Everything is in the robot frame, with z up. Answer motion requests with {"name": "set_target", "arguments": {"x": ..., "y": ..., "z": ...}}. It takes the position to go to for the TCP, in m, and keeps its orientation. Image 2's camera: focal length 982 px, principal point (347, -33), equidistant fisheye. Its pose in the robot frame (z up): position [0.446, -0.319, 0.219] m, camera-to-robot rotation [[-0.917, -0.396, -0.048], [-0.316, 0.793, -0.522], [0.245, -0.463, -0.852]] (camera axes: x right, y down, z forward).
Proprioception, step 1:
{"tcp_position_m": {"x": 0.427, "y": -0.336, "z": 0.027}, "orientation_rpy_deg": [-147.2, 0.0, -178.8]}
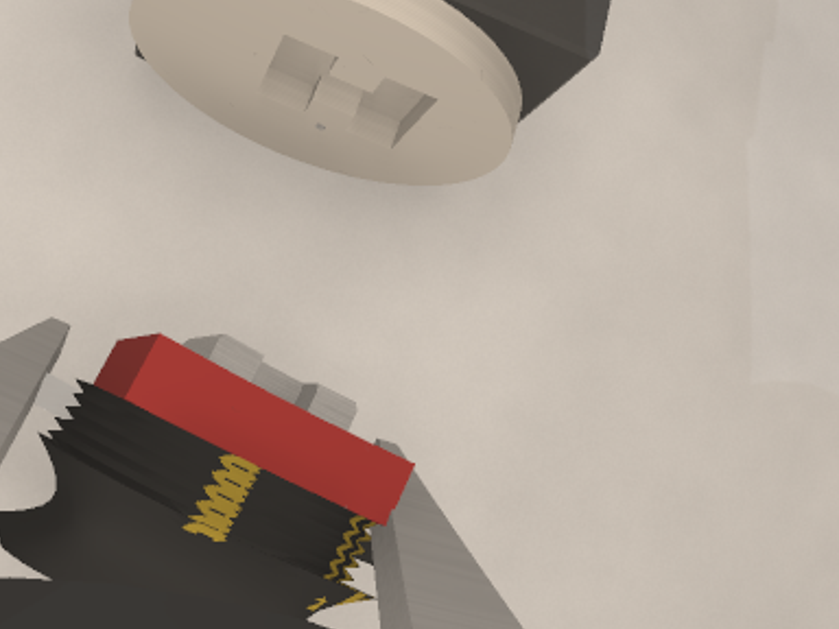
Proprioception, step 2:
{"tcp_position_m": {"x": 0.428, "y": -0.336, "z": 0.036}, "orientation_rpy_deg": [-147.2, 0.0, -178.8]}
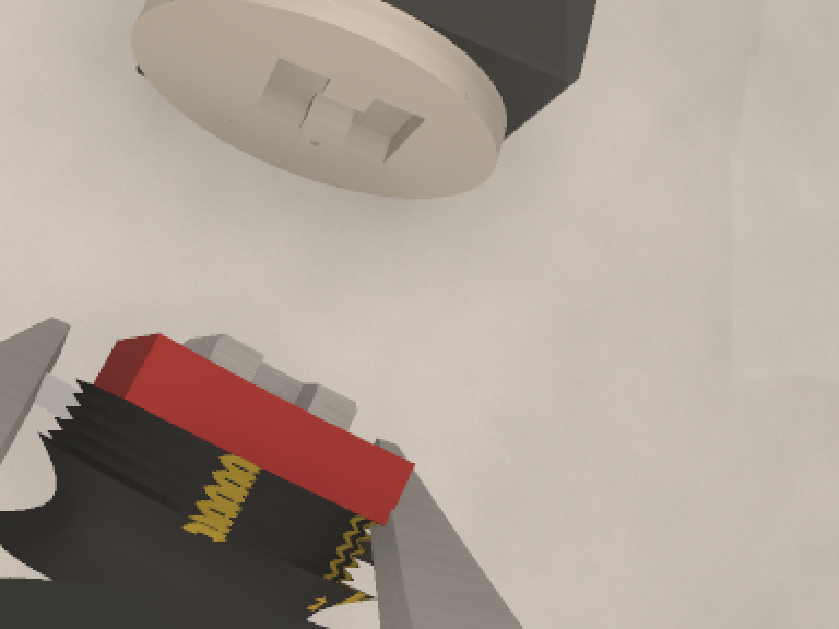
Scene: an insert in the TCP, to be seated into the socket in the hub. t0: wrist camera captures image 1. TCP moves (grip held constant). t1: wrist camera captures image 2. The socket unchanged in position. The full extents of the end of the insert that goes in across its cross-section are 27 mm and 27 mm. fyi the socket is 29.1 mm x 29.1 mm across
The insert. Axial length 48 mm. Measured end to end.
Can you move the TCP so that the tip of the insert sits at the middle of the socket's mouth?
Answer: {"name": "set_target", "arguments": {"x": 0.433, "y": -0.387, "z": 0.037}}
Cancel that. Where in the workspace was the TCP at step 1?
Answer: {"x": 0.427, "y": -0.336, "z": 0.027}
